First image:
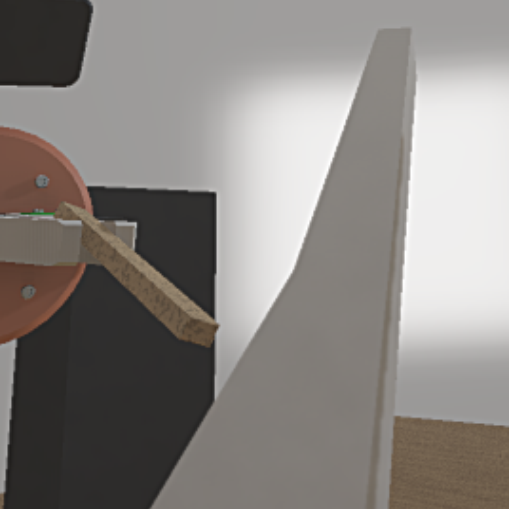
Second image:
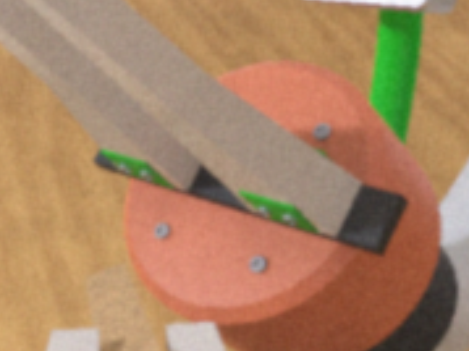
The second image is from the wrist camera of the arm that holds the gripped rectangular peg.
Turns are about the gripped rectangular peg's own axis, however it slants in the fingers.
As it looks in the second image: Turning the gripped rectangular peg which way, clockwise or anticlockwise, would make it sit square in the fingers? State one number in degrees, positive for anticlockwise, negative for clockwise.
-18

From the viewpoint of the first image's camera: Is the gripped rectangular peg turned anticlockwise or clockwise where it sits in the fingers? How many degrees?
18° clockwise

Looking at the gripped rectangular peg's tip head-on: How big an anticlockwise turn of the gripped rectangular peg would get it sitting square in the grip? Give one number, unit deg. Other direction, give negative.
18

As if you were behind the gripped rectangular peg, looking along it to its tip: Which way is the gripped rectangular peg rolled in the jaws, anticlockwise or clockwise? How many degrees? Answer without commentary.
18° anticlockwise
